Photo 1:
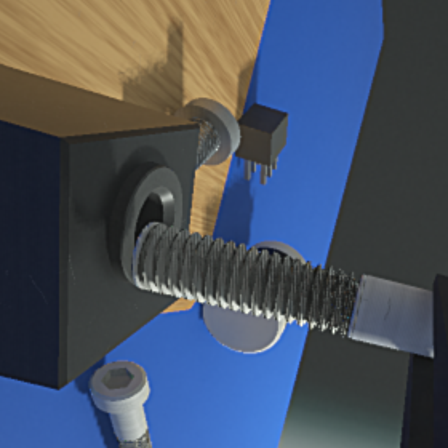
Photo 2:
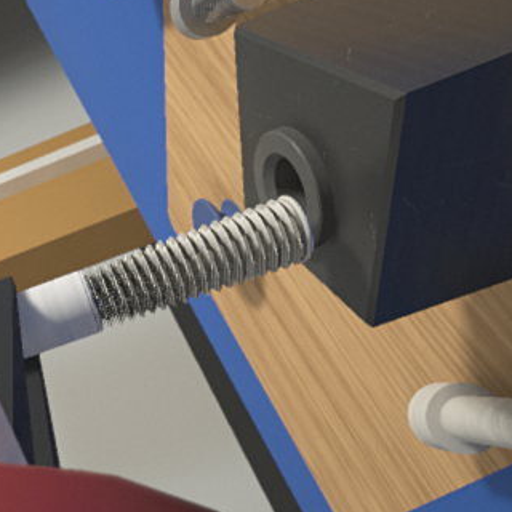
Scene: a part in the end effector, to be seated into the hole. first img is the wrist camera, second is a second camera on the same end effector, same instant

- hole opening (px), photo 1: (155,227)
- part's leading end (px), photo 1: (147,255)
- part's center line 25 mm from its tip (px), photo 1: (258,282)
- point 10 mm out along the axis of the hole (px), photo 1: (195,238)
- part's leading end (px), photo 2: (296,228)
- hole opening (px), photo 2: (283,193)
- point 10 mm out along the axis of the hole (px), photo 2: (244,208)
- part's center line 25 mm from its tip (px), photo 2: (186,267)
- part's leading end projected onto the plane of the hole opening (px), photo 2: (321,218)
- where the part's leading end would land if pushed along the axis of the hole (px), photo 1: (121,247)

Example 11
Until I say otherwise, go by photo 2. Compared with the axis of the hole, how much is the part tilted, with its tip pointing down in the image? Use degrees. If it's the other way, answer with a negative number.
1

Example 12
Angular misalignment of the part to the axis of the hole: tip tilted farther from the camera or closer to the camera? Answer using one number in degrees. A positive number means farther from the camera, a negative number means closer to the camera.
-2

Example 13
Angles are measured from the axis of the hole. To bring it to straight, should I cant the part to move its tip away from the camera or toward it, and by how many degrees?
Tip away from the camera, 2°

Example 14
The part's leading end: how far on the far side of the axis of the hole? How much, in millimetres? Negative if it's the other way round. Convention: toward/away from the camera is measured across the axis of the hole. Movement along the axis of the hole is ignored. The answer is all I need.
-13

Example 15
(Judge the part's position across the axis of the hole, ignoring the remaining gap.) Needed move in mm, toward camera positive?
-13 mm

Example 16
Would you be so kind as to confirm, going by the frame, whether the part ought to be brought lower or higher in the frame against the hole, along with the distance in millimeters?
Higher, 9 mm

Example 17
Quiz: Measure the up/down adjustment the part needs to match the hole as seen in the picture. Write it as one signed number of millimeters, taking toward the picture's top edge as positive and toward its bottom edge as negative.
+9 mm
